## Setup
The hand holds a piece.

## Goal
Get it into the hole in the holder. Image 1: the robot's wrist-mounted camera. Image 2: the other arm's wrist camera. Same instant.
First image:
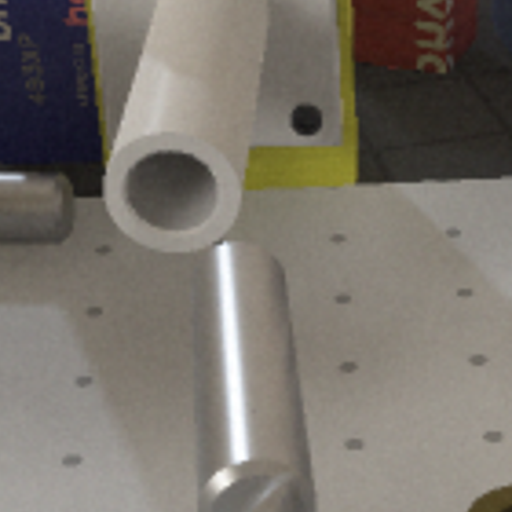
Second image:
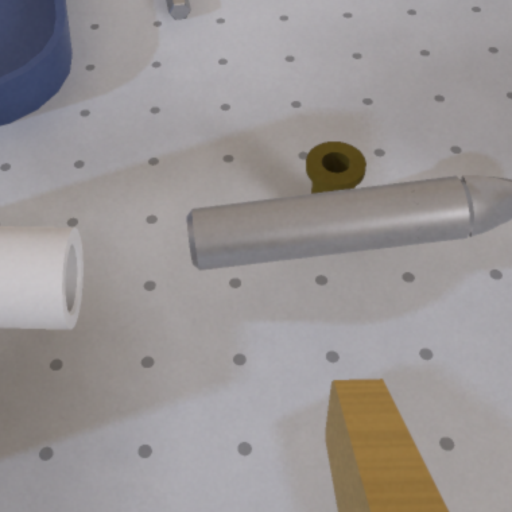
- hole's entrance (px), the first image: (172, 193)
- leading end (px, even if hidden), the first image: (238, 280)
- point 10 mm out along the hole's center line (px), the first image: (163, 232)
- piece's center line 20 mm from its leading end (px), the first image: (245, 363)
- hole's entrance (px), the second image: (73, 278)
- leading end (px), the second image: (190, 240)
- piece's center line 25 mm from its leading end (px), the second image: (329, 223)
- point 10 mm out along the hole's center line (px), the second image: (130, 279)
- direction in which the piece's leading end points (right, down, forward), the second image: [-0.99, 0.13, 0.06]
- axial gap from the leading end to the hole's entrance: 19.6 mm
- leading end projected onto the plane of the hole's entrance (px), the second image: (82, 238)
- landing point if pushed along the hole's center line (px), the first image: (249, 201)
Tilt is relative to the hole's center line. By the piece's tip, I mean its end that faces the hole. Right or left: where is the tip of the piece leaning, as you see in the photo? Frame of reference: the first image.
left
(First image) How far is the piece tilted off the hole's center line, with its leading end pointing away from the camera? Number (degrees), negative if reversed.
5.7
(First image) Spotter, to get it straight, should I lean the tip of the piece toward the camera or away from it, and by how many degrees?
Toward the camera, 5.7°
